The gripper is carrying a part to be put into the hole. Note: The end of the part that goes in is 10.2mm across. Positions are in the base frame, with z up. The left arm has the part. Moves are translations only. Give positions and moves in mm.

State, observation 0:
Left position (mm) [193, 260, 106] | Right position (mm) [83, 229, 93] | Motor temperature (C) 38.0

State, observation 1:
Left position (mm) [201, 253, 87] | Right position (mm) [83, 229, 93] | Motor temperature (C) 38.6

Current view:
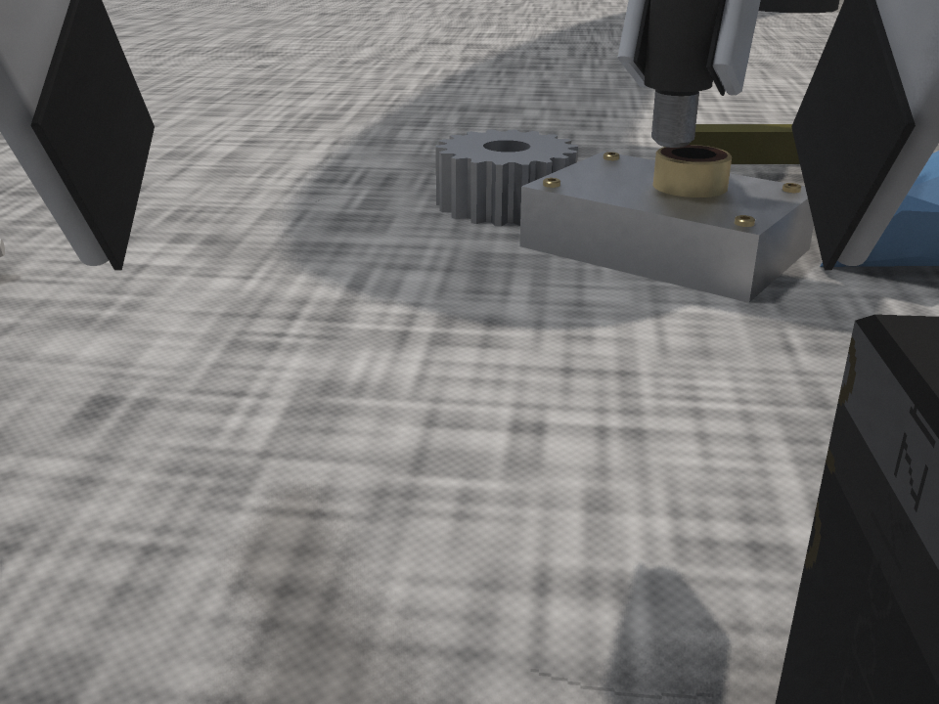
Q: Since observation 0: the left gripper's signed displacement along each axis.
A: [8, -7, -19]
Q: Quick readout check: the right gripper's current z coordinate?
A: 93
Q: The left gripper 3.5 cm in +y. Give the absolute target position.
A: [201, 288, 87]
